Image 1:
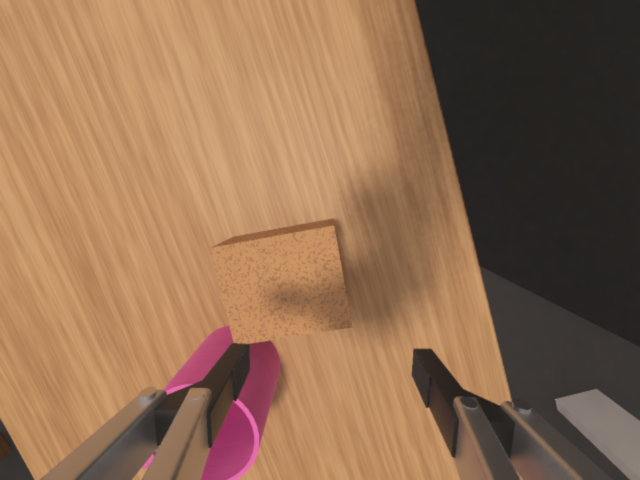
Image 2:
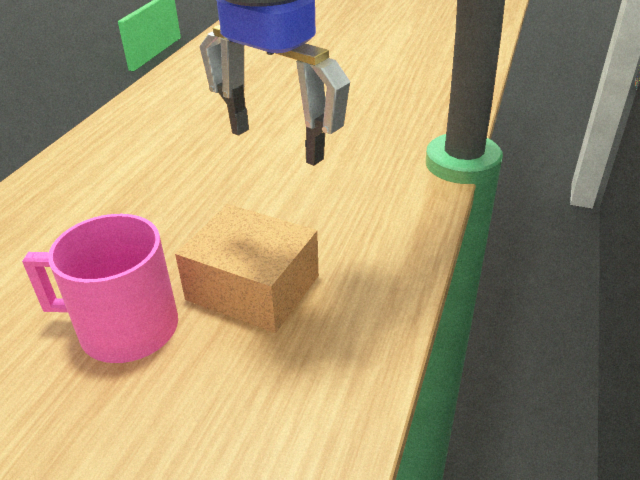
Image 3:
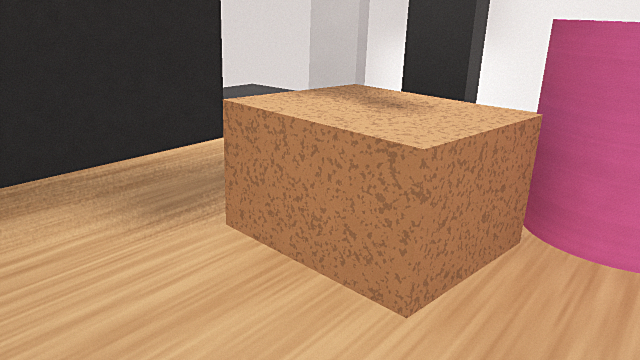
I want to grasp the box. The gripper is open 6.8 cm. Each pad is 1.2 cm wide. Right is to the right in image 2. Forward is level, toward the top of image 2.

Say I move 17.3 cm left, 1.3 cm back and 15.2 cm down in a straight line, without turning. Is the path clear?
No.
